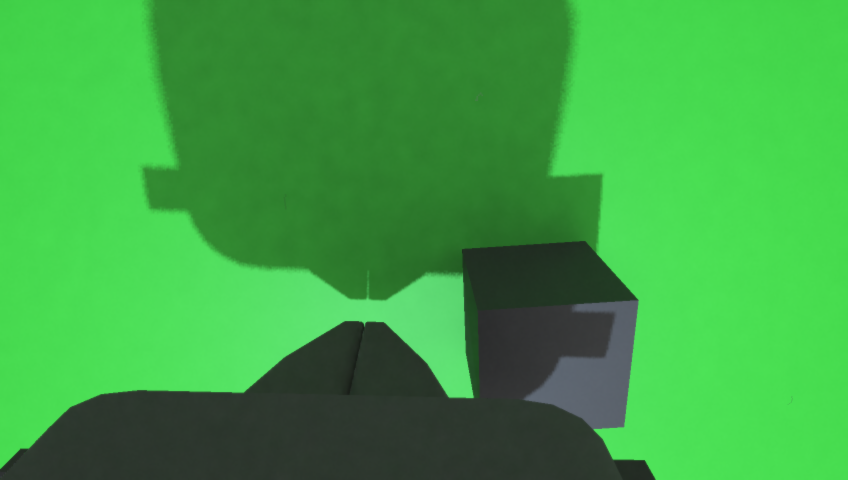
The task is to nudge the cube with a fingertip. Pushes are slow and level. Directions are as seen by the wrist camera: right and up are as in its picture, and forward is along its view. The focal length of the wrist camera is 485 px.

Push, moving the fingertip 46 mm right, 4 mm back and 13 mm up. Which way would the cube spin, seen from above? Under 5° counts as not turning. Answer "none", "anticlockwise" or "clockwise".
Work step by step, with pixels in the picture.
The push goes from [364, 331] to [538, 283].
In the picture, it goes mostly right.
The center of mass is at [536, 331]. Projected to the push's height, it's at [532, 320].
The push's line passes above the center of mass.
Pushing right, above the center of mass, turns it clockwise.
Answer: clockwise

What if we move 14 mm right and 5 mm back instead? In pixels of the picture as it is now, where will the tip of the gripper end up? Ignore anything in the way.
[415, 335]
